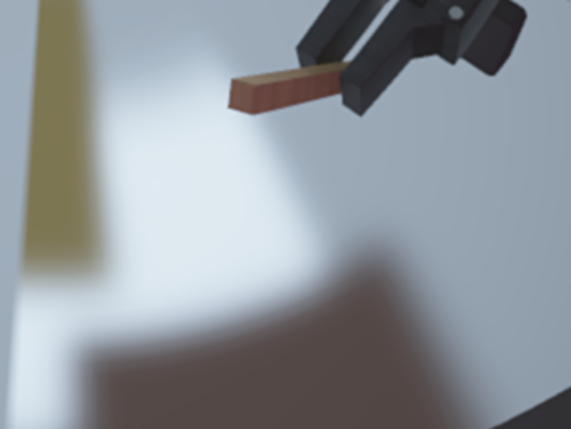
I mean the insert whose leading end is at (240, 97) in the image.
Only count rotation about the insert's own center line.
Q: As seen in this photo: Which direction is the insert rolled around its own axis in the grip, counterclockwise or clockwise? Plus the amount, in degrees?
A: counterclockwise, 19°

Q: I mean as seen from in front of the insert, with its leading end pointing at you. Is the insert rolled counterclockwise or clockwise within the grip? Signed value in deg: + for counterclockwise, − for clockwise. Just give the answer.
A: 19

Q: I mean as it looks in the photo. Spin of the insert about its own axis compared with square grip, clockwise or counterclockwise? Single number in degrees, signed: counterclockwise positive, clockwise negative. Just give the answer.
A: 19

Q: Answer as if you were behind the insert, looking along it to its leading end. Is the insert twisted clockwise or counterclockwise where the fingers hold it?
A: clockwise

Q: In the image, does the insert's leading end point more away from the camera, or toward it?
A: toward
